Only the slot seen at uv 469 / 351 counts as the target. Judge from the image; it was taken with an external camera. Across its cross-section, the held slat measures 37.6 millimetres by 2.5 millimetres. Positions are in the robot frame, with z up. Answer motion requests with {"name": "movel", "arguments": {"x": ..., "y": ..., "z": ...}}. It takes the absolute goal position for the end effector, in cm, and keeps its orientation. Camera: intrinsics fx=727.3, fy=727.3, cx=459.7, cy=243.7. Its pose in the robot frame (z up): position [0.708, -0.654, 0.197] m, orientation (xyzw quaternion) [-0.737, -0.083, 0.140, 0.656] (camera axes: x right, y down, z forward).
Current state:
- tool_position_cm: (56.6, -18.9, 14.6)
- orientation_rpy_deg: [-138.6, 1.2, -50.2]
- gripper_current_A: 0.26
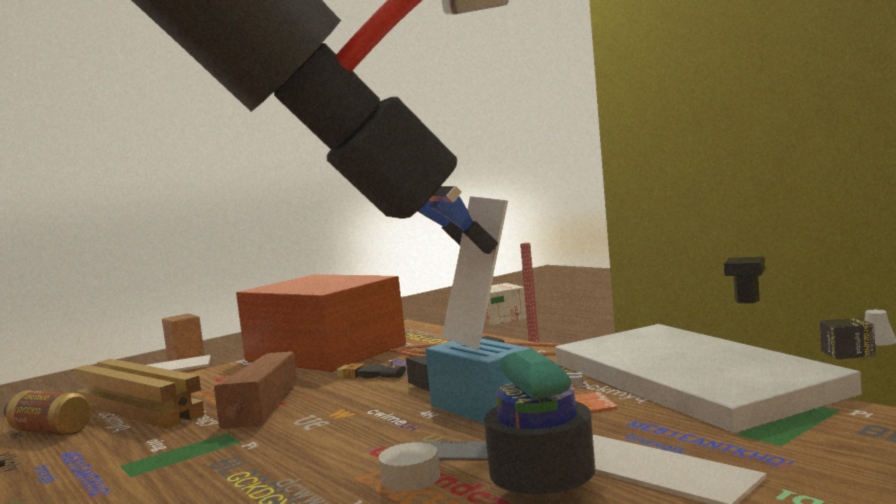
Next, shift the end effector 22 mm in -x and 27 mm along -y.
{"name": "movel", "arguments": {"x": 54.4, "y": -21.6, "z": 14.6}}
